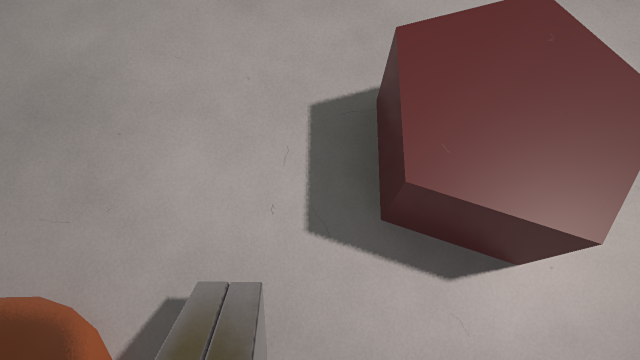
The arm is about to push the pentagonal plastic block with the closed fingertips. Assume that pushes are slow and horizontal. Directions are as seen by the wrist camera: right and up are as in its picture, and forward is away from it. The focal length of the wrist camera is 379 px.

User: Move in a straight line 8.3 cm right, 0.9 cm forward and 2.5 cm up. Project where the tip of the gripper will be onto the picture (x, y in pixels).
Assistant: [543, 217]

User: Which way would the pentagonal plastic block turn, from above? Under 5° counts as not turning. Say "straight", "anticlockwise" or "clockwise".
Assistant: anticlockwise

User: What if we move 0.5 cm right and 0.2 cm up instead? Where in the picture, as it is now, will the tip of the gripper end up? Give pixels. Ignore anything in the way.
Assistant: [255, 310]
